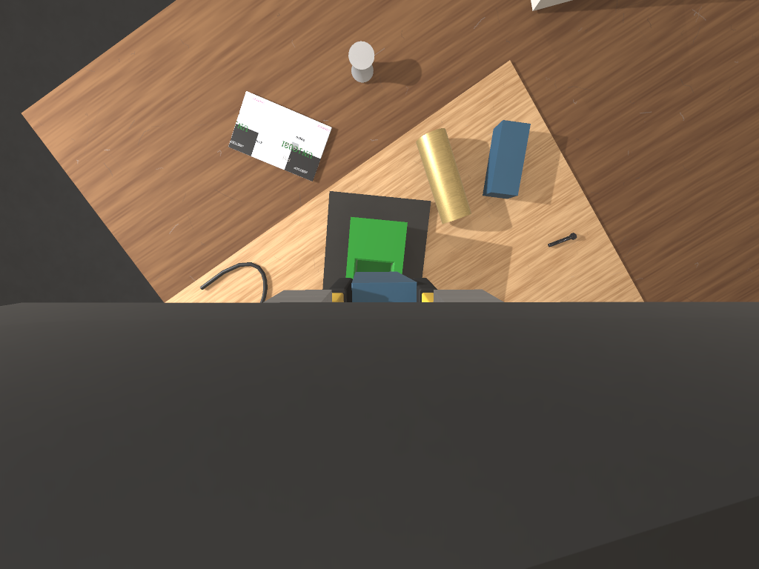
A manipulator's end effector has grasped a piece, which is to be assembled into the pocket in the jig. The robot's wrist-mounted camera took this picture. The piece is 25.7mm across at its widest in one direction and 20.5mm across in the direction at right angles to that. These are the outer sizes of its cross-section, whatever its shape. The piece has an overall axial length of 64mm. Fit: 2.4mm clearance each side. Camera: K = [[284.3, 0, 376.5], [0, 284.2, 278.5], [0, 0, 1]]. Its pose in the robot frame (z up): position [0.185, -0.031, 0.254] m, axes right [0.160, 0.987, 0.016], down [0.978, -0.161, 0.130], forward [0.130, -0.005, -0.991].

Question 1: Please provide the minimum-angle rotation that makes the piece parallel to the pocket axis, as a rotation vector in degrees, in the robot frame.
[2, 2, 0]

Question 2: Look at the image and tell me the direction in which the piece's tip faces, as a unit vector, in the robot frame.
[0.03, -0.04, -1.00]

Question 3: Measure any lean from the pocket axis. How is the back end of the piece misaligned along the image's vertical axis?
Tilted up

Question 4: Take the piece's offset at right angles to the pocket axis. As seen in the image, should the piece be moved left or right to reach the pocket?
Left

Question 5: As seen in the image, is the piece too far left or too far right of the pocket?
Too far right

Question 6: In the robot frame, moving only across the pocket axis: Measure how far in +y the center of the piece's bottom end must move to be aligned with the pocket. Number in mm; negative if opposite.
-1.7
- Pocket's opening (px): (373, 276)
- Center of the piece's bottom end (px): (376, 288)
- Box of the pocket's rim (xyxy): [353, 259, 393, 293]
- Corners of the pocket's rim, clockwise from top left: (356, 259), (393, 263), (390, 293), (353, 289)
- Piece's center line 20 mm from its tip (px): (378, 292)
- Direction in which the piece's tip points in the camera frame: [-0.05, -0.09, 0.99]

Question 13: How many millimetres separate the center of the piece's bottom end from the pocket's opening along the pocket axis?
Hard to tell when looking along the axis: probably 49 to 73 mm. A look from the side would settle it.
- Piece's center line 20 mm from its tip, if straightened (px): (376, 294)
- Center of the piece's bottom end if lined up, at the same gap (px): (373, 288)
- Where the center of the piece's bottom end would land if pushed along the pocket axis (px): (375, 276)
